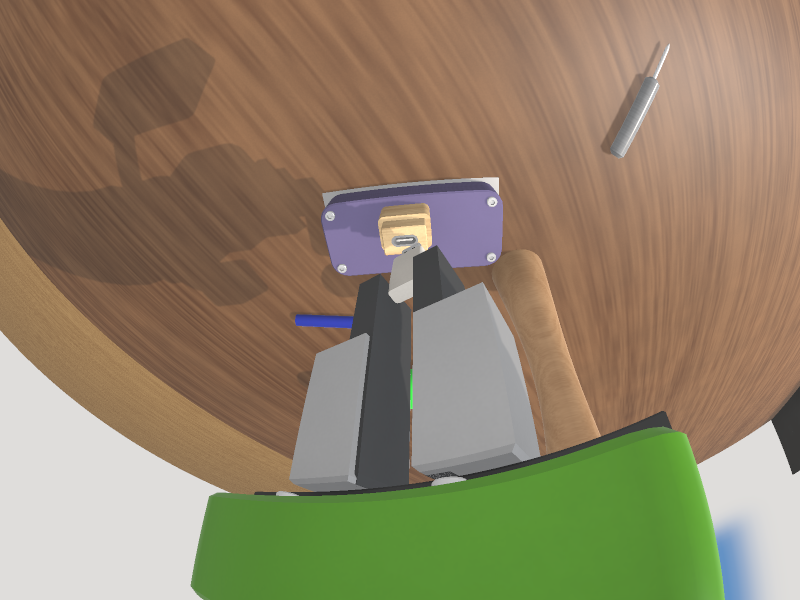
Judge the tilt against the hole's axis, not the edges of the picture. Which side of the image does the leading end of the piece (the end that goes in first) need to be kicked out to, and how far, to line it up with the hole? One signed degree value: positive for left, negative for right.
2°
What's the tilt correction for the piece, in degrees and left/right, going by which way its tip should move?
2° left
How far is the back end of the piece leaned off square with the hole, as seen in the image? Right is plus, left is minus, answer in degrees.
-2°
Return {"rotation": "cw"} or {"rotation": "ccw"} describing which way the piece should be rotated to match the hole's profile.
{"rotation": "cw"}
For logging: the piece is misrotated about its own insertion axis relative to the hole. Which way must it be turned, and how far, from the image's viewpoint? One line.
clockwise 26 degrees
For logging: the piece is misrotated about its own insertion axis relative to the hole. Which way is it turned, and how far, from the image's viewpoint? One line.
counterclockwise 26 degrees
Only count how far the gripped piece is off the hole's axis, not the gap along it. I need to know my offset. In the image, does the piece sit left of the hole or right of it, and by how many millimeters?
Right of it, 3 mm
